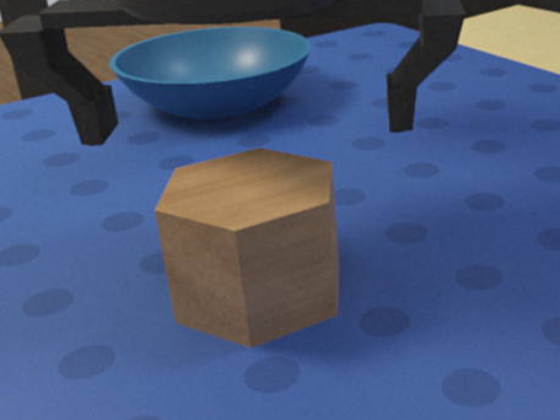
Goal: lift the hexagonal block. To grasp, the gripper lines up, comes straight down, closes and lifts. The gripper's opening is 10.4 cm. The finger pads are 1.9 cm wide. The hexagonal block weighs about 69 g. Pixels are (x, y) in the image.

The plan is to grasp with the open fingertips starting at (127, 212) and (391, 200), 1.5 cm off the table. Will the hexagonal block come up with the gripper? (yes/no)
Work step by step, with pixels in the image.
Way in: clear.
The fingers overlap it by 2.8 cm from their tips.
They meet a corner or a slope.
That's too steep for friction to hold.
Answer: no
